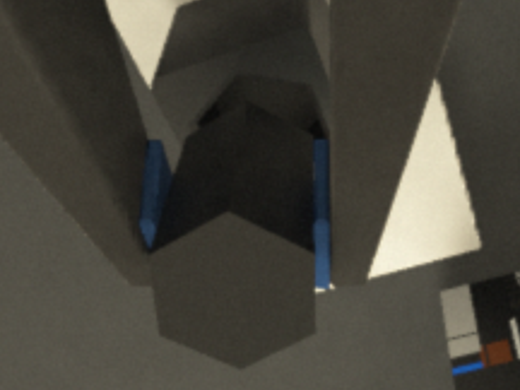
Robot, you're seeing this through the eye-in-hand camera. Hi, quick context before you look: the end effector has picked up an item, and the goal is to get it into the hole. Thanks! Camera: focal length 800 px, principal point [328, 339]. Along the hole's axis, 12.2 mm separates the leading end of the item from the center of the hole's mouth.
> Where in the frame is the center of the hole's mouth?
[263, 138]
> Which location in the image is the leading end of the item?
[251, 170]
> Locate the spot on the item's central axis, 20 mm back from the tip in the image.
[241, 244]
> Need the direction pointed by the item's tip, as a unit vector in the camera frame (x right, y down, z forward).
[-0.02, -0.58, 0.81]
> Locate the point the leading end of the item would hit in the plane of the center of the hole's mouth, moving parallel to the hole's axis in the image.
[257, 122]
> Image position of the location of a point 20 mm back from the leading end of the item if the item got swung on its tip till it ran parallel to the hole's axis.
[239, 268]
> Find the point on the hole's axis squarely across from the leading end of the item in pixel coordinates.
[257, 186]
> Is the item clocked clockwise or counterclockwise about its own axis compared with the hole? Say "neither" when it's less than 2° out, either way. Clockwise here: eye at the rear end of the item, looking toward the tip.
clockwise
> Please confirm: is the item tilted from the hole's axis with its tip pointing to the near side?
no
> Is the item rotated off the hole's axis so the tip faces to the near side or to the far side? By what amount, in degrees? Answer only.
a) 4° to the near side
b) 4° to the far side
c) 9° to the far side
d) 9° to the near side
c
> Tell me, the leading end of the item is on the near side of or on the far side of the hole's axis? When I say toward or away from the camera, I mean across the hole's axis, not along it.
near side
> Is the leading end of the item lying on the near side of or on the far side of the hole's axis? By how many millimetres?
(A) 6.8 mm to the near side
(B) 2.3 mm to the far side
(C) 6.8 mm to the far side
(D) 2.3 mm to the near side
D
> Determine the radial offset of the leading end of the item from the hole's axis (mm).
2.5
